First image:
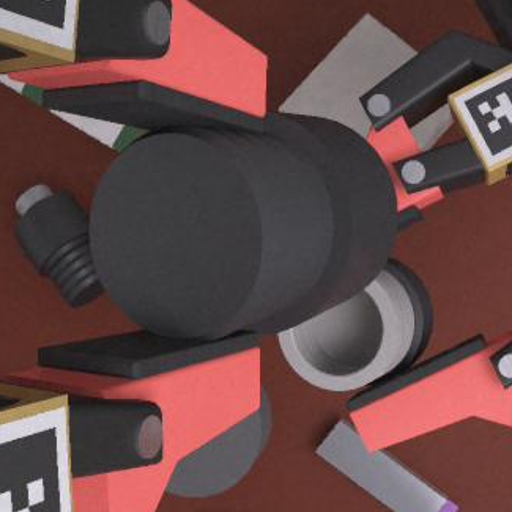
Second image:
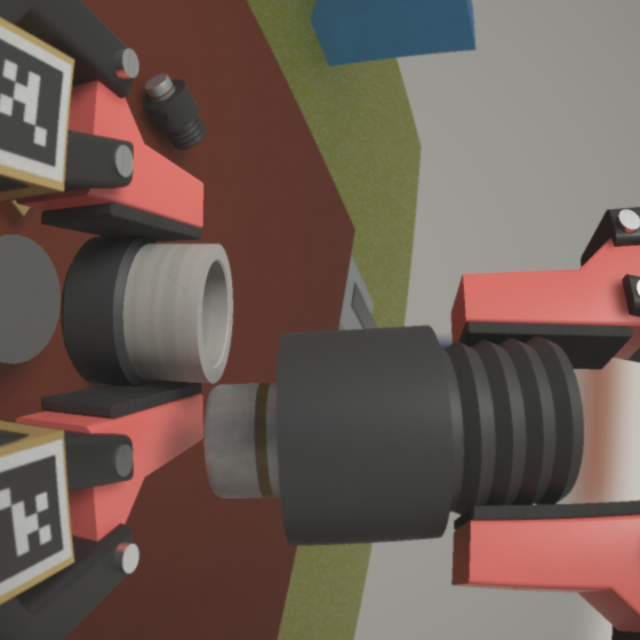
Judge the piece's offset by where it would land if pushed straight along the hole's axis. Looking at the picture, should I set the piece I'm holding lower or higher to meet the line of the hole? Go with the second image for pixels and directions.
higher

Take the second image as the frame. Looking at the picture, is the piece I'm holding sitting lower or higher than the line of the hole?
lower

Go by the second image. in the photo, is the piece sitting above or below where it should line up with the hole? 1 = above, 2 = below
2

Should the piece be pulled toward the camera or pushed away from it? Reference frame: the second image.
pushed

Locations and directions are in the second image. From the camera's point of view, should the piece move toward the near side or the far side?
Toward the far side.

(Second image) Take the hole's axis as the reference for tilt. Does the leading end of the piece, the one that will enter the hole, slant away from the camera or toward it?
toward

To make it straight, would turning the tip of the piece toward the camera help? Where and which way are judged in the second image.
No

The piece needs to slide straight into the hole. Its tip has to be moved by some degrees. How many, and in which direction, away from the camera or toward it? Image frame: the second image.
2 degrees, away from the camera.

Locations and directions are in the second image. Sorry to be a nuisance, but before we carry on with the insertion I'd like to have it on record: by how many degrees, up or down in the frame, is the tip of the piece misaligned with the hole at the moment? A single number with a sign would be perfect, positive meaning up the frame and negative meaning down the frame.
-5°

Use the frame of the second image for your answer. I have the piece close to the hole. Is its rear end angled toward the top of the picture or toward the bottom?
Top
